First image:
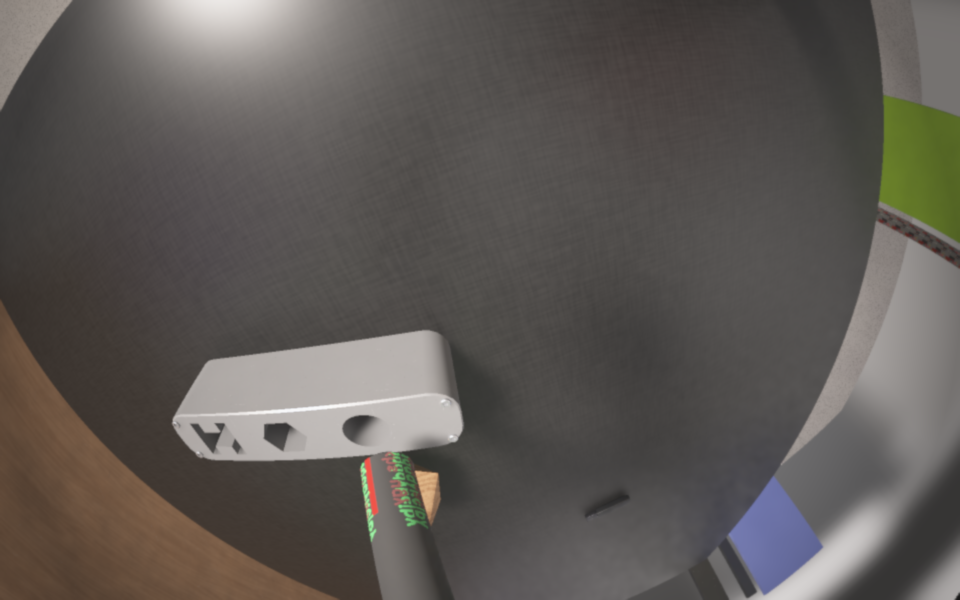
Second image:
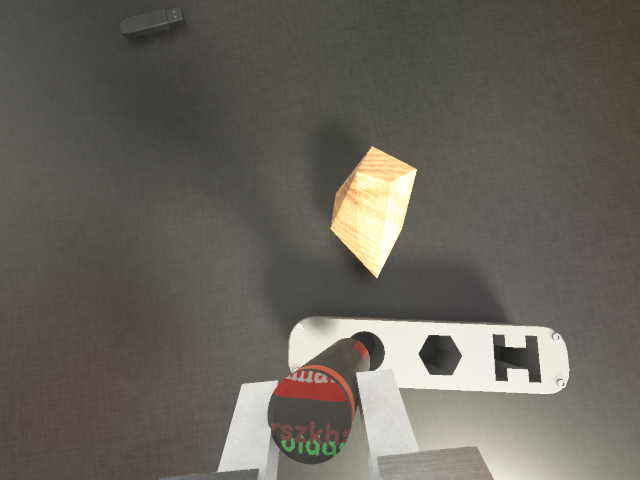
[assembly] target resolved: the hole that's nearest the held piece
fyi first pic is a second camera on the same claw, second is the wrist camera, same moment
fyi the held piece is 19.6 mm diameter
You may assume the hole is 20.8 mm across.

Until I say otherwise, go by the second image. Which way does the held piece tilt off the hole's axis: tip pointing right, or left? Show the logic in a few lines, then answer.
Tip at (349, 359)
50 mm back along its center line: (331, 384)
If it were straight, that would be at (357, 381)
The difference has a component of 25.9 px left
At about 3.14 px/mm, that's 25.9 / 3.14 = 8.2 mm
Its rear end leans asin(8.2 / 50) = 9° that way, so its tip points right
=> right
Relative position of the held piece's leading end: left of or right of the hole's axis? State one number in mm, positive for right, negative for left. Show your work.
Tip at (349, 359), hole at (364, 351)
Gap along the axis ≈ 19.1 mm
Pushed straight in, it lands at (347, 354)
Its miss has a component of 17.8 px left
Scale that way ≈ 1.93 px/mm
Offset = 17.8 / 1.93 = 9.2 mm
=> -9.2
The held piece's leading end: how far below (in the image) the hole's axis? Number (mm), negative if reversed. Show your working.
Tip at (349, 359), hole at (364, 351)
Gap along the axis ≈ 19.1 mm
Pushed straight in, it lands at (347, 354)
Its miss has a component of 2.4 px down in the image
Scale that way ≈ 2.03 px/mm
Offset = 2.4 / 2.03 = 1.2 mm
=> 1.2
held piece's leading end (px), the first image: (386, 464)
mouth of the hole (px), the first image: (366, 431)
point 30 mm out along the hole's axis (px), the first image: (362, 493)
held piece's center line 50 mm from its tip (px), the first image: (415, 590)
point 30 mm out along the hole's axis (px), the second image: (371, 360)
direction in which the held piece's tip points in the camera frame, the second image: [0.19, 0.19, 0.96]
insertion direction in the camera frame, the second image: [0.02, 0.21, 0.98]
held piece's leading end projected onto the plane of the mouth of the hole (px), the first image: (387, 426)
